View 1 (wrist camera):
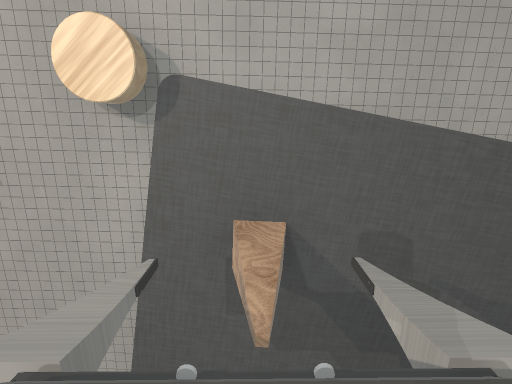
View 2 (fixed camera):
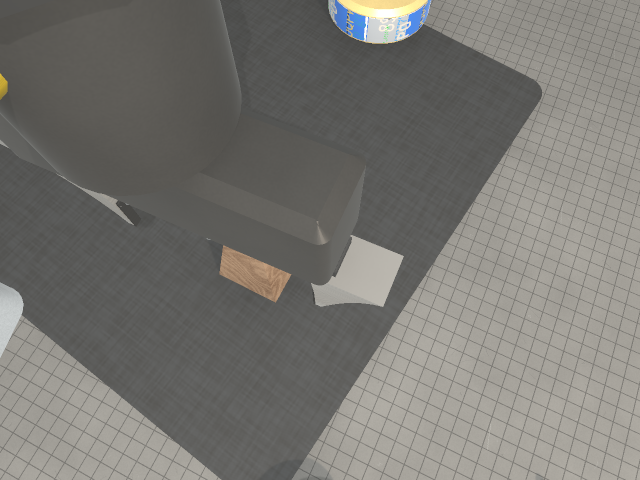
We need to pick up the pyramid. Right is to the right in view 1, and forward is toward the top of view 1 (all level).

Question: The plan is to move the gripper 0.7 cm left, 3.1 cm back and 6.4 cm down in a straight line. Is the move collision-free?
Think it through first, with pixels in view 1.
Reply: Path of the gripper's tip: [254, 261] to [246, 257]
Height above the table: 8.2 cm to 1.8 cm
After 5.5 cm, the body of the gripper hits the pyramid at [268, 342].
Answer: No
